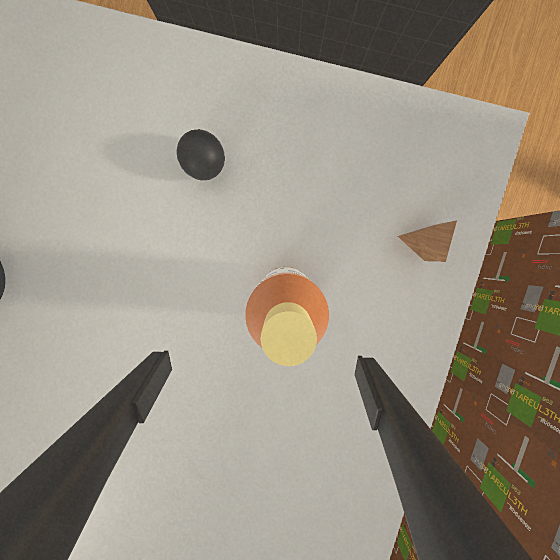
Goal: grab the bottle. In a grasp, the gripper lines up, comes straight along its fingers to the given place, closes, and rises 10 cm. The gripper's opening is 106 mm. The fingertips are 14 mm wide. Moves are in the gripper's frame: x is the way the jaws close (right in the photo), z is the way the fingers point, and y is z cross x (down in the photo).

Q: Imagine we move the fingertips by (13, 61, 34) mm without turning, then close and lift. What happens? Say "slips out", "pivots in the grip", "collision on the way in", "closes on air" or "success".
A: closes on air

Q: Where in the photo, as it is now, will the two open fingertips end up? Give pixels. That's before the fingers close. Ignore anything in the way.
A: (216, 389) and (349, 393)

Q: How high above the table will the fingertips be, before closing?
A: 97 mm

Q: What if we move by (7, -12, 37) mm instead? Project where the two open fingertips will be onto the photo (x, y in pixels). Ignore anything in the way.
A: (199, 308) and (355, 312)

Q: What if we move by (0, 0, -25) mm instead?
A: (149, 396) and (368, 402)
